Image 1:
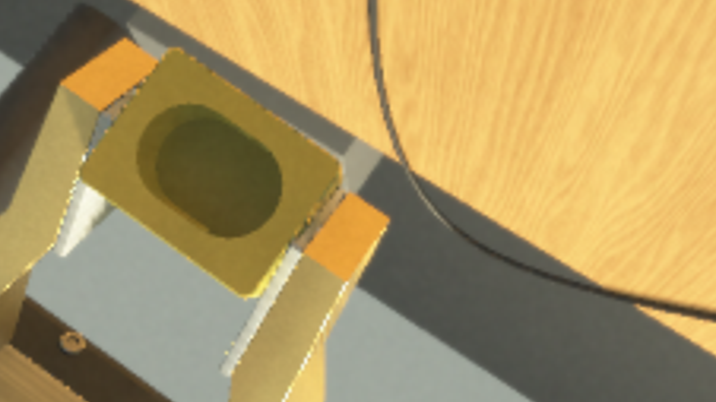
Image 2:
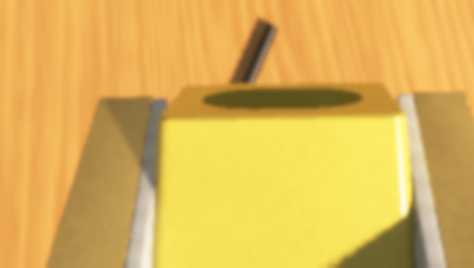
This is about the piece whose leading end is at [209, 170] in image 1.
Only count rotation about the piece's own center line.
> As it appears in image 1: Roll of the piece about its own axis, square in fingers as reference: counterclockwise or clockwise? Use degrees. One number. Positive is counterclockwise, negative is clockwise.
-1
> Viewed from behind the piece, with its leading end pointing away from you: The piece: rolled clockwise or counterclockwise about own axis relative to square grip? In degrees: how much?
counterclockwise, 1°
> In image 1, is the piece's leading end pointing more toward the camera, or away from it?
toward
